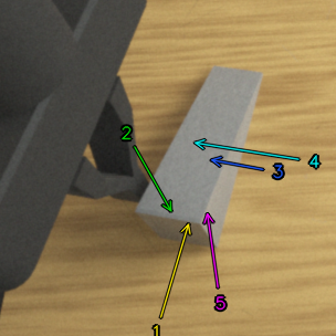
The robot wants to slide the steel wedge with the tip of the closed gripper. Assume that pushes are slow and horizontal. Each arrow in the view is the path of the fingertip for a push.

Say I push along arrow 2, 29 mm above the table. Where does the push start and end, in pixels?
From (134, 146) to (170, 210)

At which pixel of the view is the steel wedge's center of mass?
(203, 165)

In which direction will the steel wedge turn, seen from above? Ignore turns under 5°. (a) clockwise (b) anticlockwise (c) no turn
b
